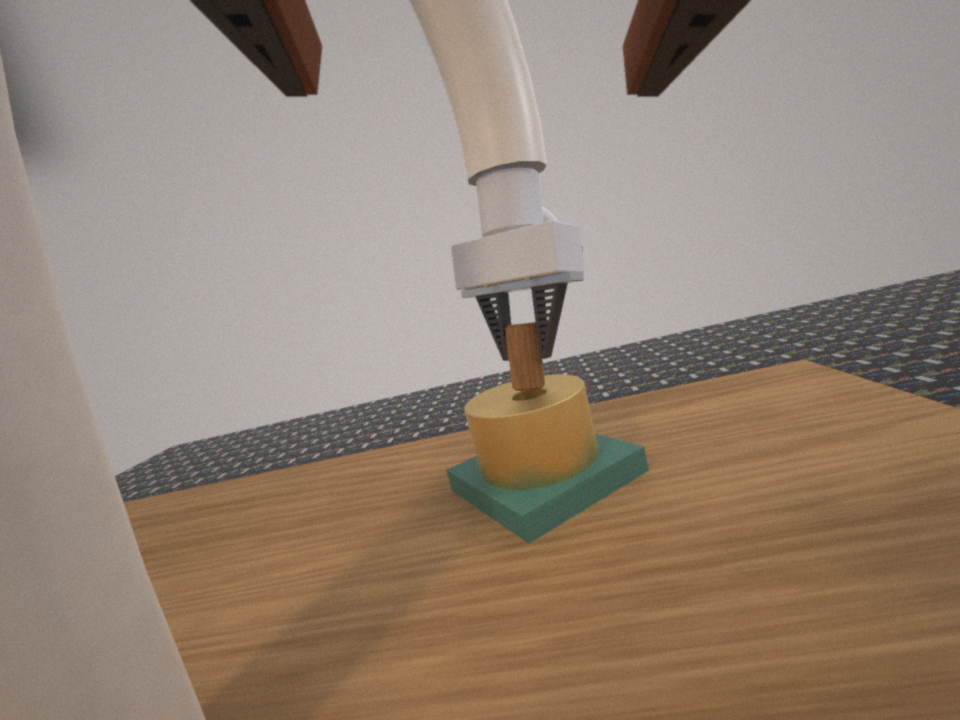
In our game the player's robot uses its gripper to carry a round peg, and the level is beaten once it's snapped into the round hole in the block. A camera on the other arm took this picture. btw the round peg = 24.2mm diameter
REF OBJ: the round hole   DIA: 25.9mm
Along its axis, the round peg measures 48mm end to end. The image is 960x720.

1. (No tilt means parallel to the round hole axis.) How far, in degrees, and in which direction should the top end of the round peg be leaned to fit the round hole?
7° to the left
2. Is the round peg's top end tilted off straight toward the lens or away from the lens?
Away from the lens, 6 degrees.
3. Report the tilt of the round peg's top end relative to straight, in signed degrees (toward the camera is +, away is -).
-6°
